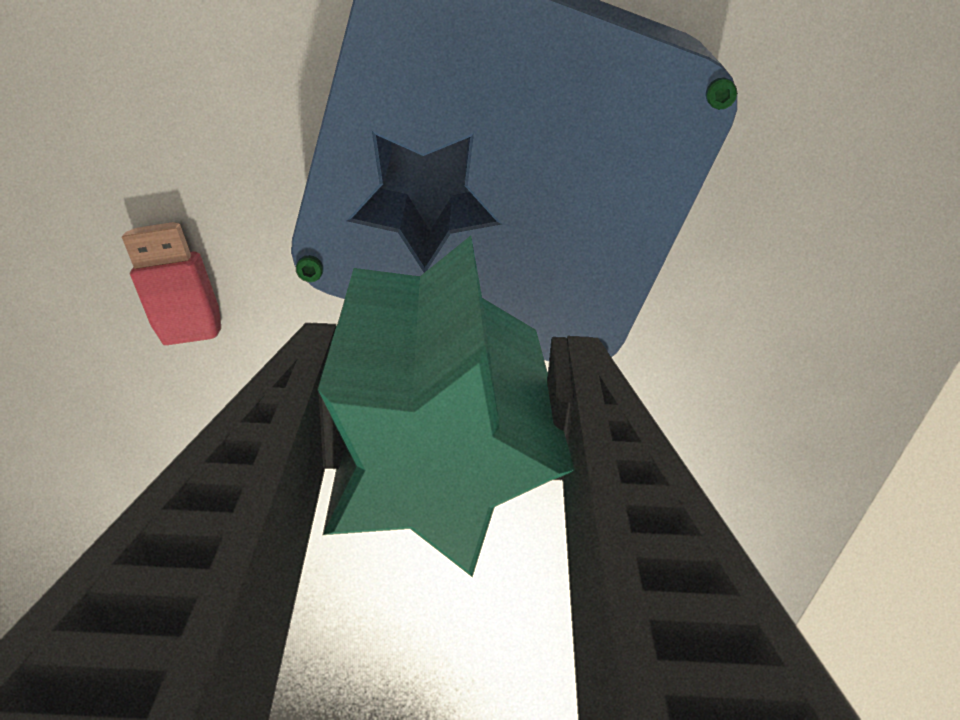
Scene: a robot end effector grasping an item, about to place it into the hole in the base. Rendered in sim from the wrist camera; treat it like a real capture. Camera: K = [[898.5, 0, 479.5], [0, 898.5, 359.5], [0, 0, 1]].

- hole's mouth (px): [423, 198]
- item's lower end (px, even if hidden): [436, 324]
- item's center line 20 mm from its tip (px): [435, 374]
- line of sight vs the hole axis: 21°
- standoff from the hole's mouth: 55 mm
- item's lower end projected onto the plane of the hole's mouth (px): [448, 203]
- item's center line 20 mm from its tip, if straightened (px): [429, 391]
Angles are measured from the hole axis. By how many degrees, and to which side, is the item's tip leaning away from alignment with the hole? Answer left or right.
2 degrees, left
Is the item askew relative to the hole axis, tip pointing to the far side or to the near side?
far side
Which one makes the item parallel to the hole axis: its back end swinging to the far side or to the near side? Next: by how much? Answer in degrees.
8° to the far side
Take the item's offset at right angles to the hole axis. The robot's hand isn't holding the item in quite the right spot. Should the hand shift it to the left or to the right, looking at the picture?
It should shift it to the left.
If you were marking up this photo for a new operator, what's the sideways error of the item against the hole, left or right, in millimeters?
Right, 5 mm
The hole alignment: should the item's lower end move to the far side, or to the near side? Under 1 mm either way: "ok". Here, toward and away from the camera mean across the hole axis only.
ok
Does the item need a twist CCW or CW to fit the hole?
It needs a 16° twist CW.
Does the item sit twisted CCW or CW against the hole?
It sits twisted 16° CCW.
